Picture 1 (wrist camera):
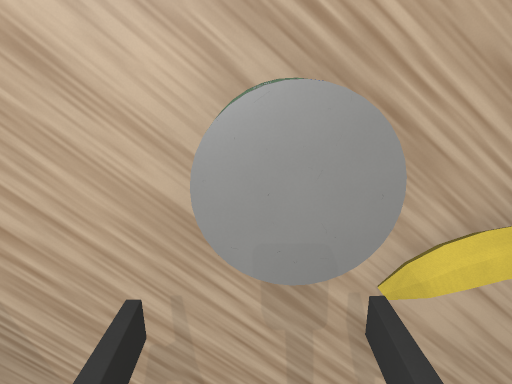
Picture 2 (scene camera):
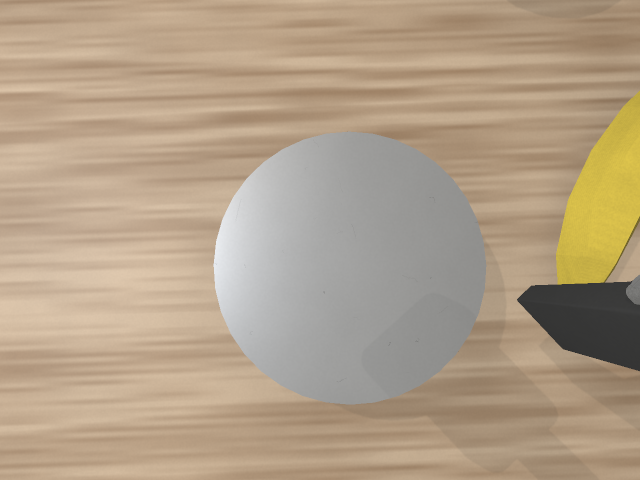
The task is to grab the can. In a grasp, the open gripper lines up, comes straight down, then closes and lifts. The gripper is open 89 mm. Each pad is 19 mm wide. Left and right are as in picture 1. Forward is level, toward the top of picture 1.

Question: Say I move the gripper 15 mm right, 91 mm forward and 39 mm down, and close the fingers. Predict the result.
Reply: It slips out as the fingers close.

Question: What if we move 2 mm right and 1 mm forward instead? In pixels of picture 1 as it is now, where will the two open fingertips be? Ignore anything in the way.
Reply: (148, 317) and (371, 314)

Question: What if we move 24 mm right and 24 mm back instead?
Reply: (206, 367) and (417, 363)

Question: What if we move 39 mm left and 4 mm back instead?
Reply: (48, 327) and (270, 324)

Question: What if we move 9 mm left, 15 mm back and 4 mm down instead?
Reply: (129, 342) and (339, 338)

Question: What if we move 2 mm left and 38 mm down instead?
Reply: (162, 269) and (339, 266)

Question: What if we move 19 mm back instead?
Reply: (148, 358) and (362, 354)
